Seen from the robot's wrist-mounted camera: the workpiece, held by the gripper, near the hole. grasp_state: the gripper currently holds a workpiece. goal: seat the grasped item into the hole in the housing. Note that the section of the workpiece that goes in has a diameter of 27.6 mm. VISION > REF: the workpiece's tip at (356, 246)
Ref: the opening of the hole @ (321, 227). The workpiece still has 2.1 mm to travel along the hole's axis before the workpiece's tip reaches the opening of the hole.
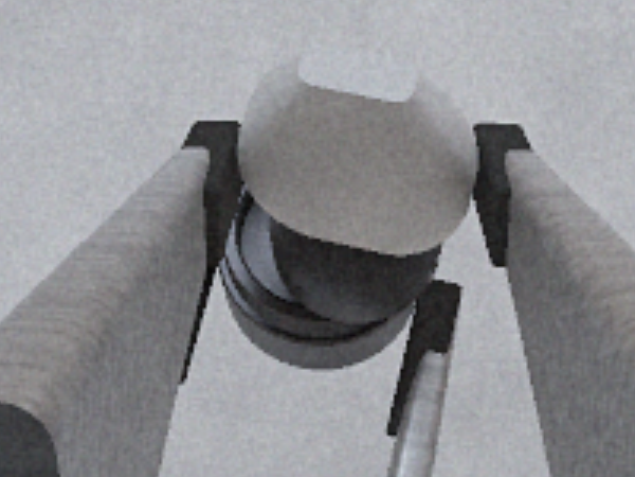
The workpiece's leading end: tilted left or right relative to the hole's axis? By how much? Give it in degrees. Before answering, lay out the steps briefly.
Leading end at (356, 246)
50 mm back along its center line: (357, 89)
If it were straight, that would be at (366, 92)
The difference has a component of 9.1 px left
At about 8.17 px/mm, that's 9.1 / 8.17 = 1.1 mm
Its rear end leans asin(1.1 / 50) = 1° that way, so its leading end points right
So: 1 degree right
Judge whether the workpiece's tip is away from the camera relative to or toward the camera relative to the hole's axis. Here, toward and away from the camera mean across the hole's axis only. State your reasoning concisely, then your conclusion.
Leading end at (356, 246), hole at (321, 227)
Gap along the axis ≈ 2.1 mm
Pushed straight in, it lands at (356, 250)
Its miss has a component of 23.1 px toward the camera
Scale that way ≈ 5.53 px/mm
Offset = 23.1 / 5.53 = 4.2 mm
So: Toward
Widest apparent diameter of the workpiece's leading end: 158 px
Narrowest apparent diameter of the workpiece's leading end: 146 px
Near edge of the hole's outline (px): (318, 305)
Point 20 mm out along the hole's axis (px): (320, 175)
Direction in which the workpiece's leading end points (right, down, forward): [0.00, 0.45, 0.90]
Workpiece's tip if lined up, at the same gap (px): (321, 221)
